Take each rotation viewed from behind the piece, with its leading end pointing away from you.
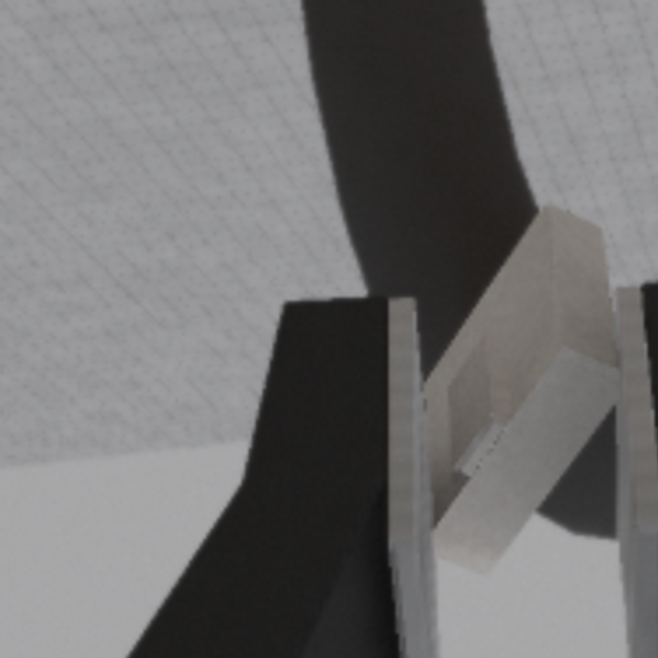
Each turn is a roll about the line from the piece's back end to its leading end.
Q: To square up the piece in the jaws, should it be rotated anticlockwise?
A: Yes
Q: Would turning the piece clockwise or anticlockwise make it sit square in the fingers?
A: Anticlockwise
